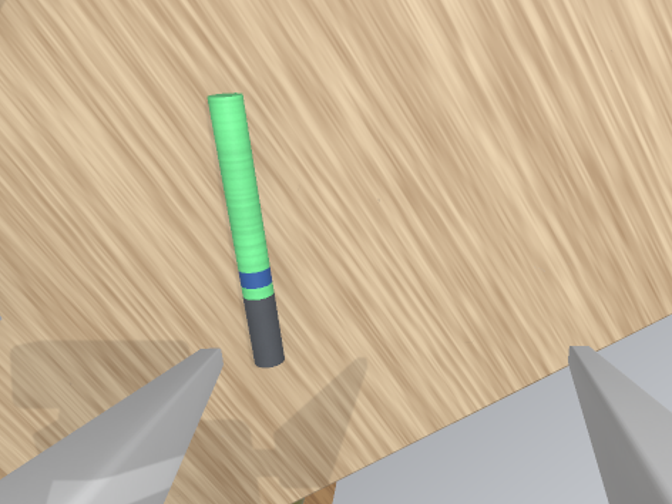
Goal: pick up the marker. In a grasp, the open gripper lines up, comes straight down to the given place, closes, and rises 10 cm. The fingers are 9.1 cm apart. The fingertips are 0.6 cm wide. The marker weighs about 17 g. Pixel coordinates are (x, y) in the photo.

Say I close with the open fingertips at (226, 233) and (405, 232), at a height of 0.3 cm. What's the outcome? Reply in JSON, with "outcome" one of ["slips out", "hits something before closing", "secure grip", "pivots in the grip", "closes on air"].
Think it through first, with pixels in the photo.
Way in: clear.
The fingers overlap it by 1.3 cm from their tips.
Width at the pads: 1.5 cm
Once gripped, the pads press on it about 5° from head-on.
Weight: about 17 g
Center of mass: (249, 239), 0.2 cm horizontally from the middle of where it's gripped
The pads can hold that.
Answer: {"outcome": "secure grip"}
